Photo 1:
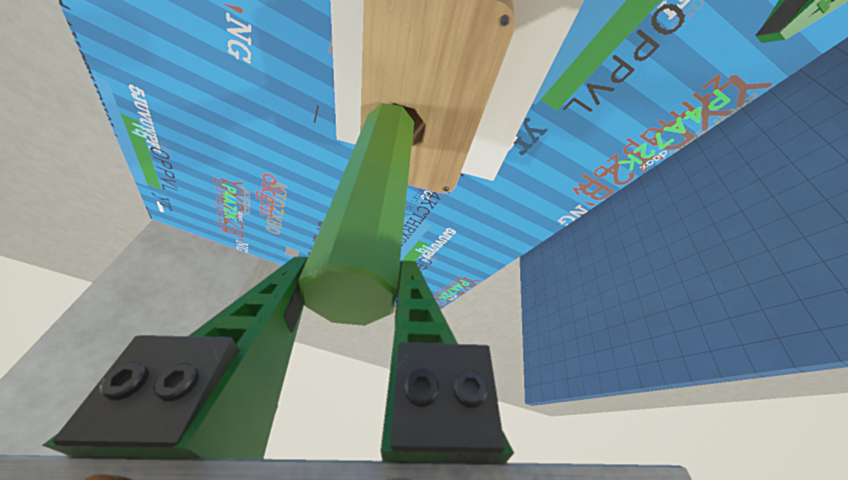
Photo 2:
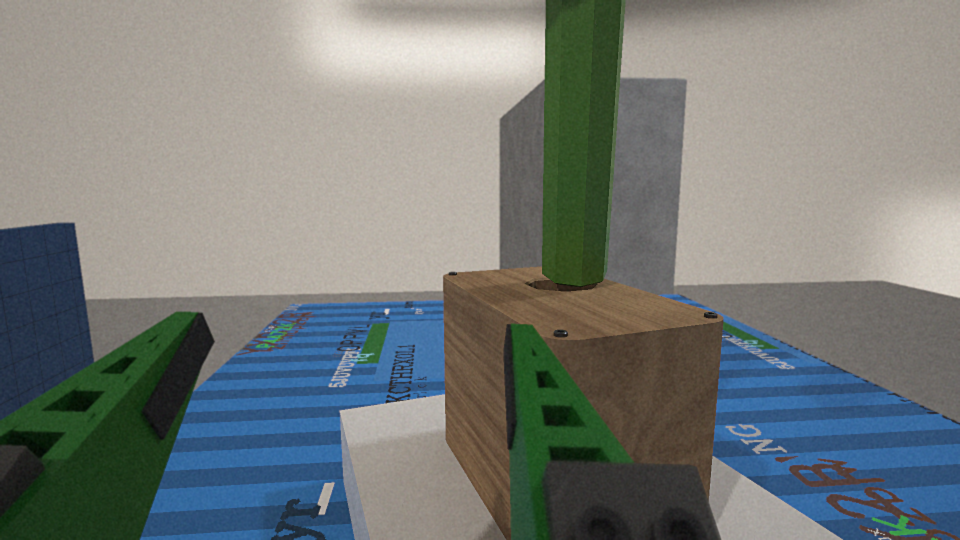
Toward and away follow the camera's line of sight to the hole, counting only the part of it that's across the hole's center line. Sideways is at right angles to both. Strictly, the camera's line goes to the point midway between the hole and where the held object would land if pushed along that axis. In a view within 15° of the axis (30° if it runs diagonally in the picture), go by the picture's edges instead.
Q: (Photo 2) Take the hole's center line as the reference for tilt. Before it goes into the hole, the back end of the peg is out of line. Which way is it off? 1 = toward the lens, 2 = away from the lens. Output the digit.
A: 1
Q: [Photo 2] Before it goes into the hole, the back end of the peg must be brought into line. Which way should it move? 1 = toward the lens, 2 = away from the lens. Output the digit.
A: 2
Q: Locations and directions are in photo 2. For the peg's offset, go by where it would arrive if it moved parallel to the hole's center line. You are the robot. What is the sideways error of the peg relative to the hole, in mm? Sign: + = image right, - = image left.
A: +5.4 mm
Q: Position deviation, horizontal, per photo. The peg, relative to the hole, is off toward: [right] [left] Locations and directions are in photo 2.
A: Right
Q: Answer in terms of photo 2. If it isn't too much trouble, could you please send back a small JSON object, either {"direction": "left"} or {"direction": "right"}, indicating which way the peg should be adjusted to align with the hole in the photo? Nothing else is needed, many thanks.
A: {"direction": "left"}
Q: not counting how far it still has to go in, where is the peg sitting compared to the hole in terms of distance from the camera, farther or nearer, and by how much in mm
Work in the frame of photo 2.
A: farther, 1.1 mm
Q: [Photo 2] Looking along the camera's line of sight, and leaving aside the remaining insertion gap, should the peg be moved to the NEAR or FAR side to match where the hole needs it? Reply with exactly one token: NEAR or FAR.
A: NEAR
